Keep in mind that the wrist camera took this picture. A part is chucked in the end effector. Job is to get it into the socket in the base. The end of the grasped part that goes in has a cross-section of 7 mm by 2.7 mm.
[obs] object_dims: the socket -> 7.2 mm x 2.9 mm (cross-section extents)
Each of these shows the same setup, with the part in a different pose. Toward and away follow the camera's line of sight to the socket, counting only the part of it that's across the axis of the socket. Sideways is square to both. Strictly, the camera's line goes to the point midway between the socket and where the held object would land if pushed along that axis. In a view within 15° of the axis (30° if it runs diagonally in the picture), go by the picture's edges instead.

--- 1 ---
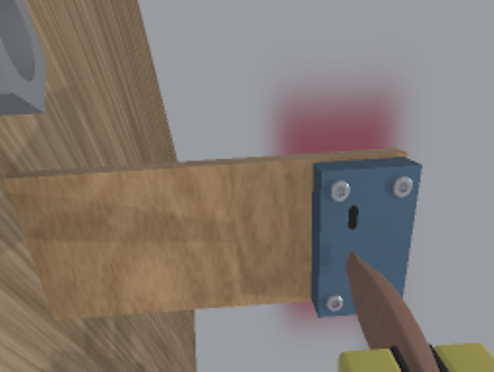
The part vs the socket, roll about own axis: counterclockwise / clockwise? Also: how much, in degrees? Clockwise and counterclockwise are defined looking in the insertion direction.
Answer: Clockwise, 10.6 deg
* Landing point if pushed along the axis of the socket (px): [347, 257]
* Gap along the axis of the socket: 5 mm

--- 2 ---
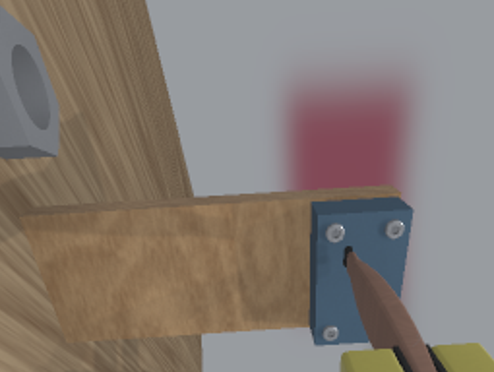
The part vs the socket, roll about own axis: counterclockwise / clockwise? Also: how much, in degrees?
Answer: 0.0 deg
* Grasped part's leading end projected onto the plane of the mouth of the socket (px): [347, 256]
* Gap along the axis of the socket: 5 mm

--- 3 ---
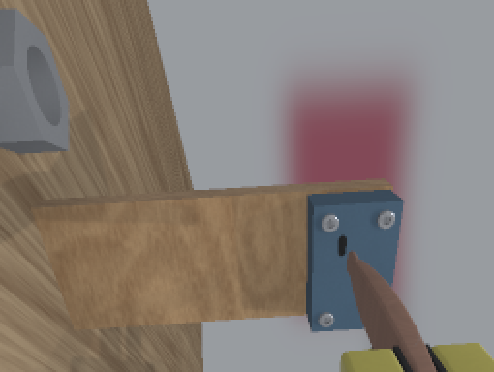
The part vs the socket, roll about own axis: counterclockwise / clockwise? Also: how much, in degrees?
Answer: 0.0 deg
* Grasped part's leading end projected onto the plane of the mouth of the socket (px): [342, 245]
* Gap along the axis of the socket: 15 mm

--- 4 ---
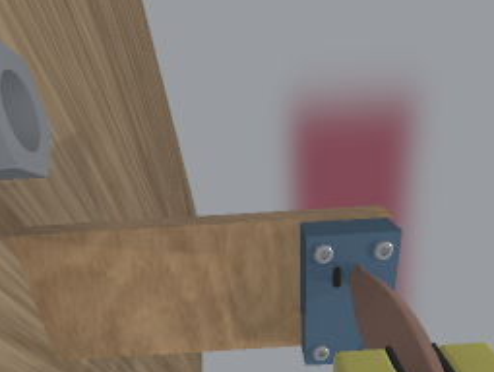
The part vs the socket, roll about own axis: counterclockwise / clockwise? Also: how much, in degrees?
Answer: Clockwise, 28.3 deg
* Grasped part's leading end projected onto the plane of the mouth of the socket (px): [354, 274]
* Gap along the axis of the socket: 0 mm
